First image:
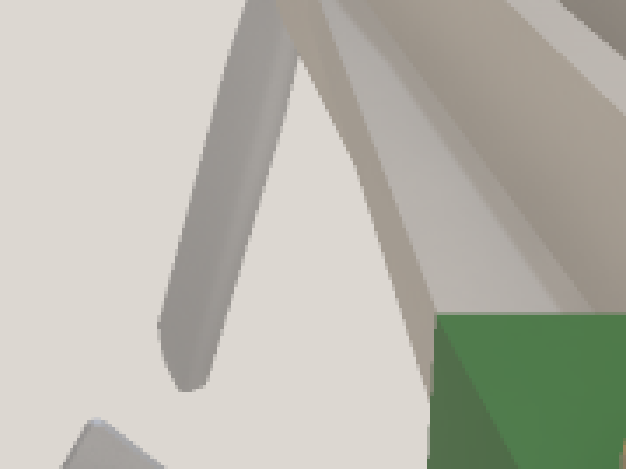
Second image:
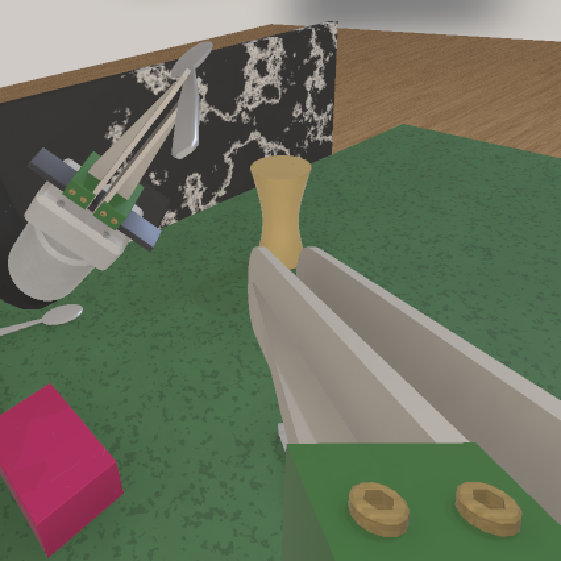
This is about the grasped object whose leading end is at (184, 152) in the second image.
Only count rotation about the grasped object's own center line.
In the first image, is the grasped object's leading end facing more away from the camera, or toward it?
away
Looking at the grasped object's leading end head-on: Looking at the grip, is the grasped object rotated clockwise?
yes
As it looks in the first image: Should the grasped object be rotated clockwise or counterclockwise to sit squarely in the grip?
clockwise
